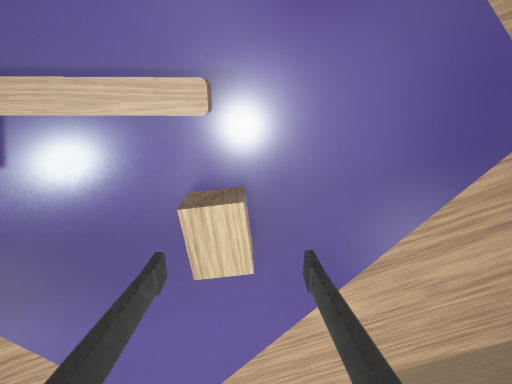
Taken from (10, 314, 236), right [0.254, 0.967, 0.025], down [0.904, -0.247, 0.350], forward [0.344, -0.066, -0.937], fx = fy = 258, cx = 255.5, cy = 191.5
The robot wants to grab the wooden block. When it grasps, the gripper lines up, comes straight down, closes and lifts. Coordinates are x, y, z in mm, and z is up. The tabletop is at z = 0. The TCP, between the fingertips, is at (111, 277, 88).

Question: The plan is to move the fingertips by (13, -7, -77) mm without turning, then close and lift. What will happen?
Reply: It's held firmly, and lifts cleanly.

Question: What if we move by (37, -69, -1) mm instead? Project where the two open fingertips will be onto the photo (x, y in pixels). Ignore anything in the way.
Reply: (97, 325) and (222, 322)

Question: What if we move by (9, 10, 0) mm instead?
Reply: (185, 271) and (320, 269)

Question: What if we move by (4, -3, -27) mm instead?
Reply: (175, 248) and (294, 246)

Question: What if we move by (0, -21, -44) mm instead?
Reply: (158, 238) and (268, 237)
